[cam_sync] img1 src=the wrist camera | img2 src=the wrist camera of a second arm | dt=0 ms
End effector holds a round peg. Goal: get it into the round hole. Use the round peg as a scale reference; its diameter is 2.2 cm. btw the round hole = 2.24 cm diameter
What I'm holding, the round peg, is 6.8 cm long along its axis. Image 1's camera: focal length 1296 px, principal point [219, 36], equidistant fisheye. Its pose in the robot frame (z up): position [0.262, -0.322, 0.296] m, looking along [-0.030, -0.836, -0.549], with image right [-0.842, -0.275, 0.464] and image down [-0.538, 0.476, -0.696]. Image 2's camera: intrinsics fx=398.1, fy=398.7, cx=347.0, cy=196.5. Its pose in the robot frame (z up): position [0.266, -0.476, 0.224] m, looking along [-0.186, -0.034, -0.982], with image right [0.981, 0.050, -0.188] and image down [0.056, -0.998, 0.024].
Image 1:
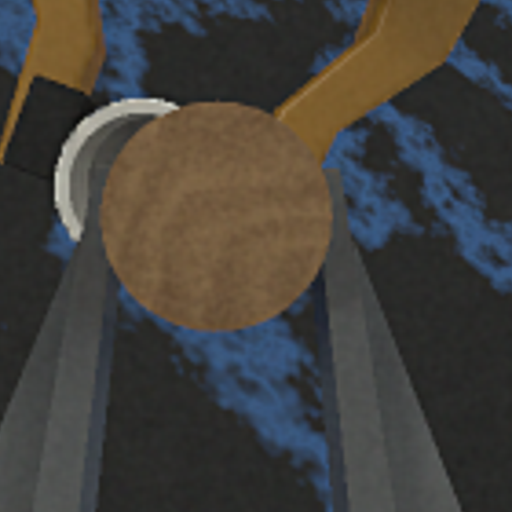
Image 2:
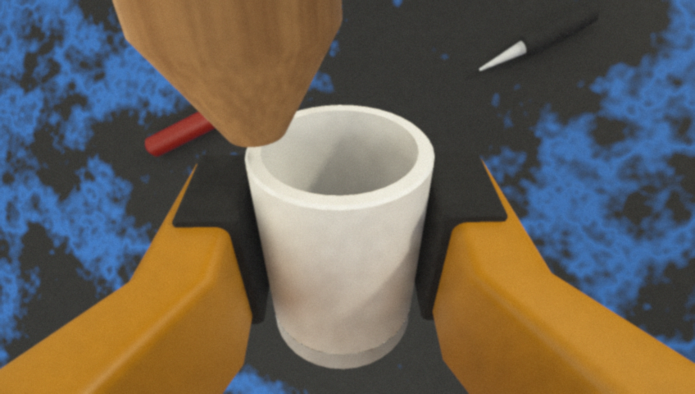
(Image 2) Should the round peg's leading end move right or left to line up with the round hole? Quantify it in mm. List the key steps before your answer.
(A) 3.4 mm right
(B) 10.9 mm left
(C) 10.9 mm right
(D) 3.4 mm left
Tip at [256, 131], round hole at [339, 146]
Gap along the axis ≈ 5.1 mm
Pushed straight in, it lands at [262, 165]
Its miss has a component of 79.0 px left
Scale that way ≈ 7.24 px/mm
Offset = 79.0 / 7.24 = 10.9 mm
Final answer: C

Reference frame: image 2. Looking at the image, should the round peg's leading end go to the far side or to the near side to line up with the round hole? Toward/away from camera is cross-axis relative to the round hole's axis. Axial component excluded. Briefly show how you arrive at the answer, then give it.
Tip at [256, 131], round hole at [339, 146]
Gap along the axis ≈ 5.1 mm
Pushed straight in, it lands at [262, 165]
Its miss has a component of 12.7 px to the near side
Scale that way ≈ 3.96 px/mm
Offset = 12.7 / 3.96 = 3.2 mm
Final answer: far side
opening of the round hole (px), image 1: [142, 186]
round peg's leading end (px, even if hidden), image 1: [217, 185]
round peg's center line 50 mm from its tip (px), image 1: [216, 205]
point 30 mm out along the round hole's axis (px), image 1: [128, 195]
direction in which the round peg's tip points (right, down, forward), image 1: [0.00, 0.07, 1.00]
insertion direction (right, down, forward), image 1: [0.00, 0.08, 1.00]
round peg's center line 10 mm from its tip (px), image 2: [243, 51]
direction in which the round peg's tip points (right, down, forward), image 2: [0.01, 0.78, 0.63]
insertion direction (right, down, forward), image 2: [0.00, 0.77, 0.63]
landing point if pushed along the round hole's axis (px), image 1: [217, 184]

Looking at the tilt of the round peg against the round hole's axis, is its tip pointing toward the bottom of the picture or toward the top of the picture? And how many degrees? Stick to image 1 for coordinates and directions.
up, 1 degree

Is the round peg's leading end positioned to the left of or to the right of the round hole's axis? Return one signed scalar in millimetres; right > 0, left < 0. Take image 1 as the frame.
11.4

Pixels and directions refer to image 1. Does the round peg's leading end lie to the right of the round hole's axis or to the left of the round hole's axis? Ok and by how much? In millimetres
right, 11.4 mm
